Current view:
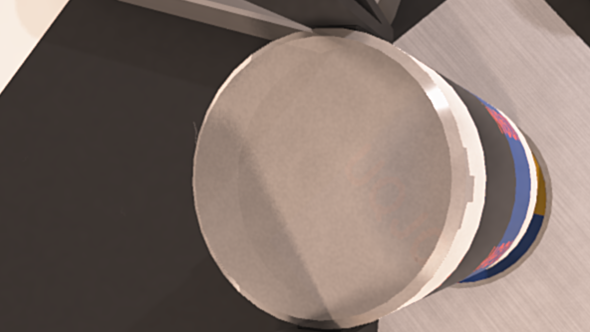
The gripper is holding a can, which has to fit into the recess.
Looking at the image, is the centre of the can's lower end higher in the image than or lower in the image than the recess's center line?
Lower
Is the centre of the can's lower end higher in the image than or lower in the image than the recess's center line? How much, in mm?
Lower, 3.4 mm
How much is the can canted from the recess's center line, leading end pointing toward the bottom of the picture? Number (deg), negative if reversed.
-11
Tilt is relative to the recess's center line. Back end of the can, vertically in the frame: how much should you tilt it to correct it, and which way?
11°, up
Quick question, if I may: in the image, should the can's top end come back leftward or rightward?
It should come back 10° rightward.
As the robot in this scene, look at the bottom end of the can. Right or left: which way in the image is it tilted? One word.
right
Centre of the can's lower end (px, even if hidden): [447, 186]
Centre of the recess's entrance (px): [460, 196]
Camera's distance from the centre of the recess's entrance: 23.3 cm
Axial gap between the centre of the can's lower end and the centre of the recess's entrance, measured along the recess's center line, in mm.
Can't tell exactly when looking along the axis: probably 23 to 47 mm. A look from the side would settle it.
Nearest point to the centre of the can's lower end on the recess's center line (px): [449, 175]
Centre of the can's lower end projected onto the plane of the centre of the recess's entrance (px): [458, 205]
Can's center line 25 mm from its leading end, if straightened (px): [436, 167]
